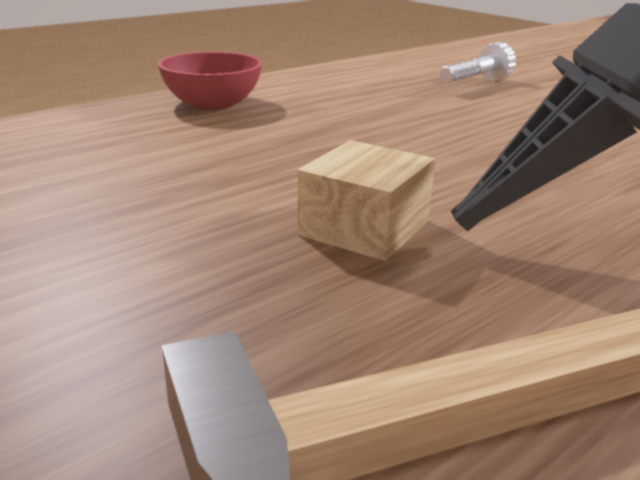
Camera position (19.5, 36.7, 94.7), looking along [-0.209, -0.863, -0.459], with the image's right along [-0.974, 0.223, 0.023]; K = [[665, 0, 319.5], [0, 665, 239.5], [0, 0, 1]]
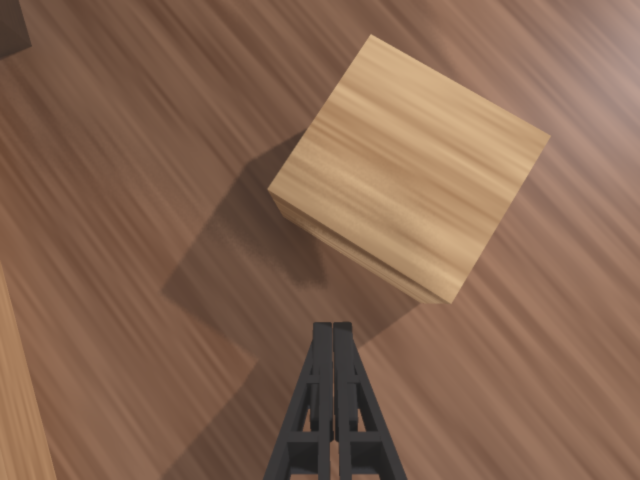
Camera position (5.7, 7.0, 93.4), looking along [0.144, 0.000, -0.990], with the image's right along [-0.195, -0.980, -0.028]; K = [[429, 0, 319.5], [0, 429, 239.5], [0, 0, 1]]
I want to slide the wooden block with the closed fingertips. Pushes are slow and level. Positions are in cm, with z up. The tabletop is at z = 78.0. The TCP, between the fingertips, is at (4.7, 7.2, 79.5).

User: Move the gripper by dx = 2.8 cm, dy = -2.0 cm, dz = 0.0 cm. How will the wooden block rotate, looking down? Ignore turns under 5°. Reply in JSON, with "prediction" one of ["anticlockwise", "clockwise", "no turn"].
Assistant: {"prediction": "no turn"}

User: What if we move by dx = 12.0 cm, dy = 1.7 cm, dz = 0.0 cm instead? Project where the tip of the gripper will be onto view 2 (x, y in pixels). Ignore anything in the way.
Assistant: (218, 7)
